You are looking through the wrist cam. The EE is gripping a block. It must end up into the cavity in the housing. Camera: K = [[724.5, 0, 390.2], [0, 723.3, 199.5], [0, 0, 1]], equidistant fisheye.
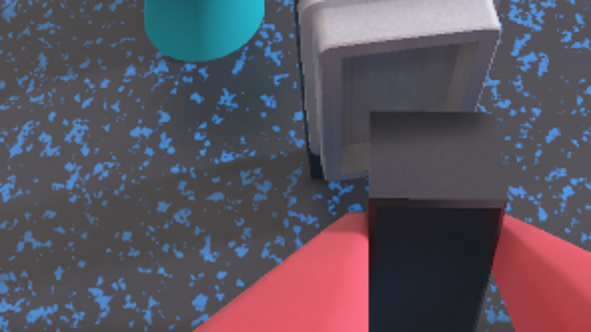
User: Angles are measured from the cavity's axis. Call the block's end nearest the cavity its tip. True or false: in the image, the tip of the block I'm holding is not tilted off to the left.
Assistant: True

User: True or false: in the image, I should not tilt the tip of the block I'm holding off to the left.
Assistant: False

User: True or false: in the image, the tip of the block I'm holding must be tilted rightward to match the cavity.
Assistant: False

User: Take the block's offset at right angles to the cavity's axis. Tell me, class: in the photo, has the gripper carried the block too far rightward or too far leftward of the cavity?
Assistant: It has carried it too far rightward.

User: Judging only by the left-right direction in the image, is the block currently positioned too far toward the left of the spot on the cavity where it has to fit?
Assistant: No

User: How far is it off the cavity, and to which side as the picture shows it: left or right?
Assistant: 1.1 mm to the right

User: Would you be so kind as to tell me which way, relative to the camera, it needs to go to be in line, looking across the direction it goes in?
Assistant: Toward the camera

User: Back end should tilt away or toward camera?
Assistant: away

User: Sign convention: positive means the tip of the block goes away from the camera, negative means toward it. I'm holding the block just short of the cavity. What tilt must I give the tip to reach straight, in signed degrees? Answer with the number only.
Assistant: -18.8
